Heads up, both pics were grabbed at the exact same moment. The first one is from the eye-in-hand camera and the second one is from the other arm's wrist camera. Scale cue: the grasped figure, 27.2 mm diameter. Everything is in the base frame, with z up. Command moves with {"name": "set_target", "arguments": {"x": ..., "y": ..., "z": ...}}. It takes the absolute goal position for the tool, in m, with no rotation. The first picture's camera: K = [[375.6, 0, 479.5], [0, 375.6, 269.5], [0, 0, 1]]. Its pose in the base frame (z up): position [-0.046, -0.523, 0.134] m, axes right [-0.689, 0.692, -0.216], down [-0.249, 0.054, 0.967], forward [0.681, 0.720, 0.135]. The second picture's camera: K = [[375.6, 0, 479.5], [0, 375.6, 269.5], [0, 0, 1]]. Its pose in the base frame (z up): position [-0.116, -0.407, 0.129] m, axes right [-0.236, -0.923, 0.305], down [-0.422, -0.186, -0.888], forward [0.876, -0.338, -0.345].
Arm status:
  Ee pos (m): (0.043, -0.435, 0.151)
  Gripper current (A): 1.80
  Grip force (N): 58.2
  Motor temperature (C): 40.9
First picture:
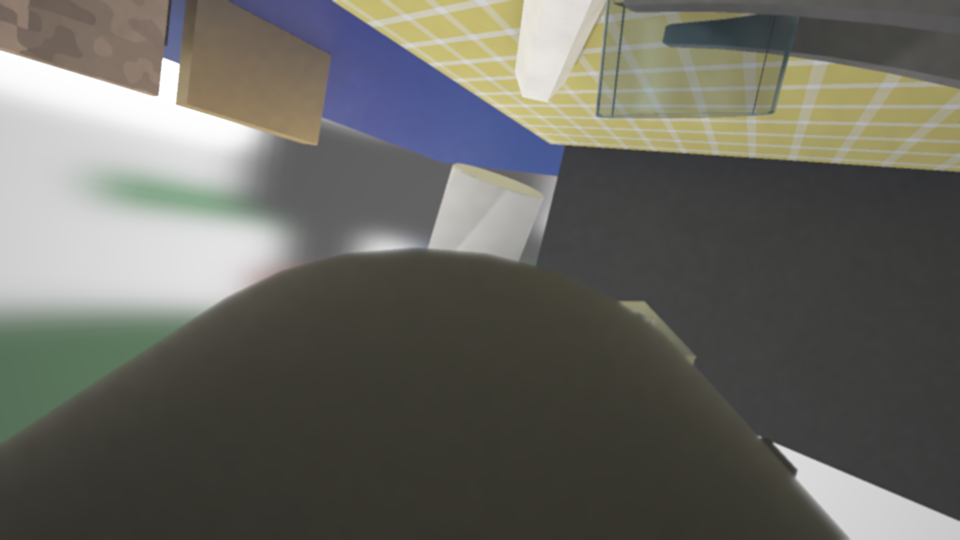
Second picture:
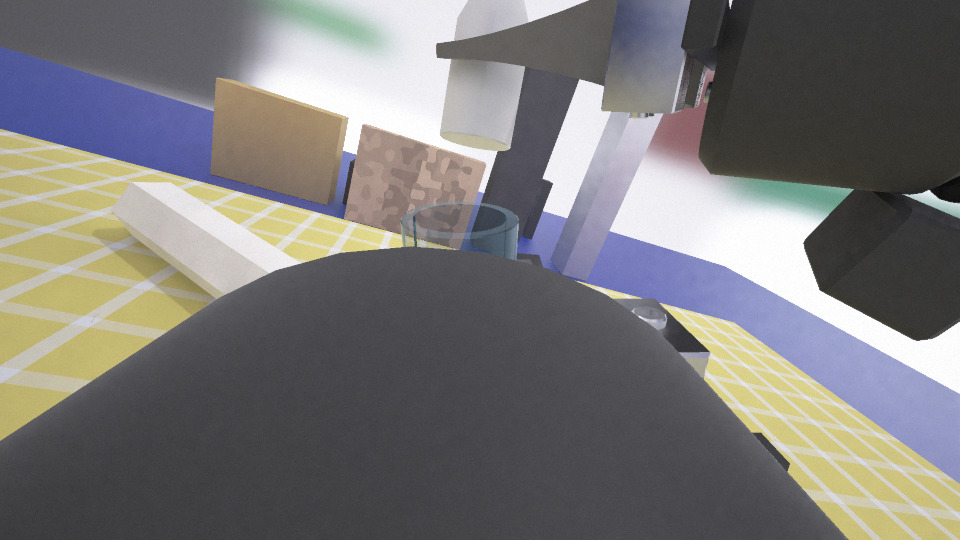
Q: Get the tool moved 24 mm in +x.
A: {"name": "set_target", "arguments": {"x": 0.067, "y": -0.435, "z": 0.151}}
